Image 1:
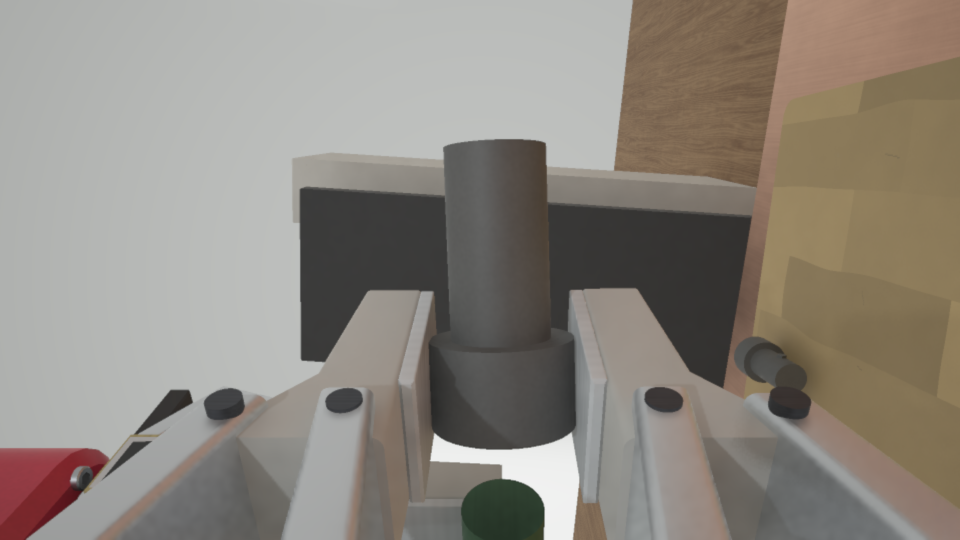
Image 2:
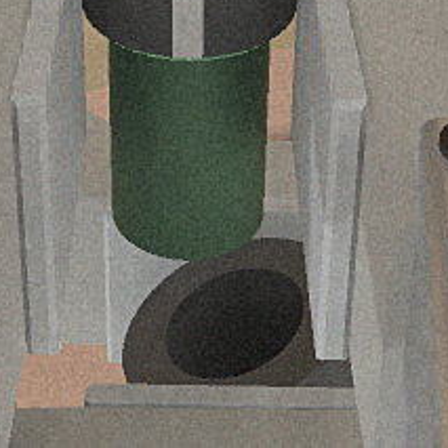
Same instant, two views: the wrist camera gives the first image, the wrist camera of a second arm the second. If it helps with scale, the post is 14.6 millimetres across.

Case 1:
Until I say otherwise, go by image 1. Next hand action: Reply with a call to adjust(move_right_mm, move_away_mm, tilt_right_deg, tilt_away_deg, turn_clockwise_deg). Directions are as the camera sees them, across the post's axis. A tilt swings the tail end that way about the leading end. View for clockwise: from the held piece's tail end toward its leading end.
adjust(-0.3, -4.7, 1, -20, 0)
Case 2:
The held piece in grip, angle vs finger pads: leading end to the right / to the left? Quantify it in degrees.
1° right
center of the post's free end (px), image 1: (503, 508)
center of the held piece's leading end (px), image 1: (503, 424)
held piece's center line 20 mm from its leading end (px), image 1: (499, 307)
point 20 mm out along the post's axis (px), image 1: (502, 415)
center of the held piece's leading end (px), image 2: (233, 320)
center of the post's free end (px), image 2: (187, 208)
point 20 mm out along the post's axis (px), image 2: (186, 363)
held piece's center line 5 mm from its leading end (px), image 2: (249, 356)
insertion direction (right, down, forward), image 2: [0.00, -0.90, -0.43]
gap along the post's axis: 14 mm
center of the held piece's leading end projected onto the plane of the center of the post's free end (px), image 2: (237, 207)
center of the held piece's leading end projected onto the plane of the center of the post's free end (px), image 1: (504, 488)
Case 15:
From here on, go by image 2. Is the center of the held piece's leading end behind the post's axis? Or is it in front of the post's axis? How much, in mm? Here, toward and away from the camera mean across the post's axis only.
0 mm
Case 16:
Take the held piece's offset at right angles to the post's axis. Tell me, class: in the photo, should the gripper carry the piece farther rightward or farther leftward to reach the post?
It should carry it farther leftward.
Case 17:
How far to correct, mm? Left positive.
5 mm
